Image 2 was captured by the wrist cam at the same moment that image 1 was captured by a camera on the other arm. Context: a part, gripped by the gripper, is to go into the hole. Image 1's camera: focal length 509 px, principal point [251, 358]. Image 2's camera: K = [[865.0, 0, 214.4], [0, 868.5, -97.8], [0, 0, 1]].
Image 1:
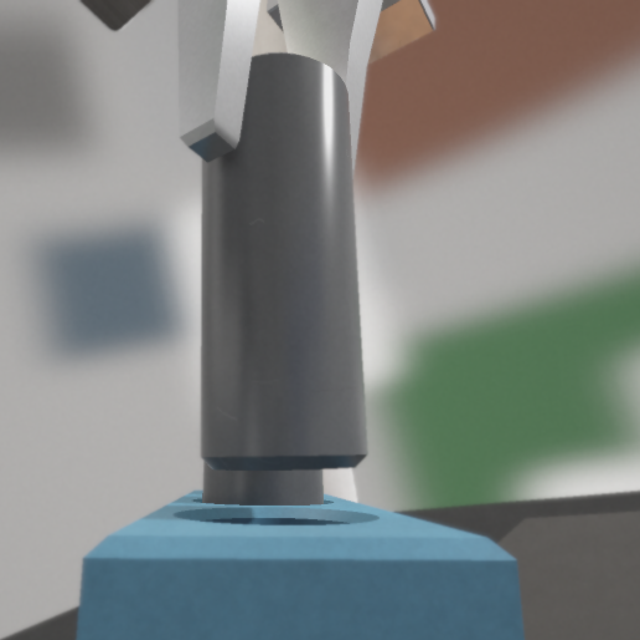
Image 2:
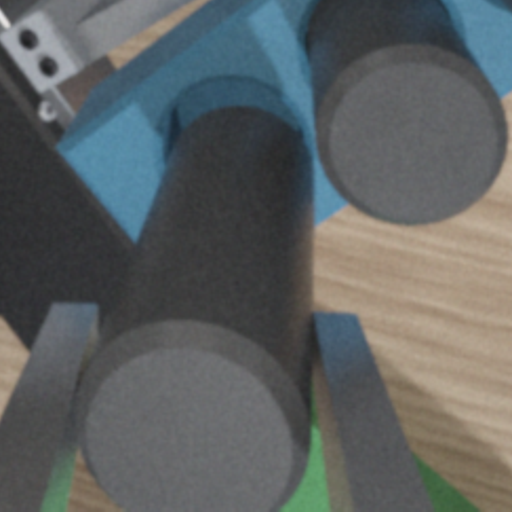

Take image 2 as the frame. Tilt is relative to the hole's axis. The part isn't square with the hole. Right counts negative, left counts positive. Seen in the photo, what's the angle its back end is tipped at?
2°
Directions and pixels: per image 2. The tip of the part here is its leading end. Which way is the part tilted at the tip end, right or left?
Right
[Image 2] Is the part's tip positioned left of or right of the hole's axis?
right
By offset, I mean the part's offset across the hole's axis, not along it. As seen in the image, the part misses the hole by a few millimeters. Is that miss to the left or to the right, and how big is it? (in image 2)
To the right, 2 mm
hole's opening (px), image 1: [275, 514]
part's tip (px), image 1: [283, 468]
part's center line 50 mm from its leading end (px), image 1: [276, 183]
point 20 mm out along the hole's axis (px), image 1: [275, 387]
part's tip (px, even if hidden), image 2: [242, 170]
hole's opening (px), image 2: [232, 152]
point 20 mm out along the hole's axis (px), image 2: [225, 203]
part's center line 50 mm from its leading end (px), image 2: [207, 345]
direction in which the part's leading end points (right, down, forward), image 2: [0.12, -0.15, 0.98]
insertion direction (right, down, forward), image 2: [0.08, -0.15, 0.99]
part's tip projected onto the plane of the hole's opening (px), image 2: [244, 154]
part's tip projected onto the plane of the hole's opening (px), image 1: [283, 513]
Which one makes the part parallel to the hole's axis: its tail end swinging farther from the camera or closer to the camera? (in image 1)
farther
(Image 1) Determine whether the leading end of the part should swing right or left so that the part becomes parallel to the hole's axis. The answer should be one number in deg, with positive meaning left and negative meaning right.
1
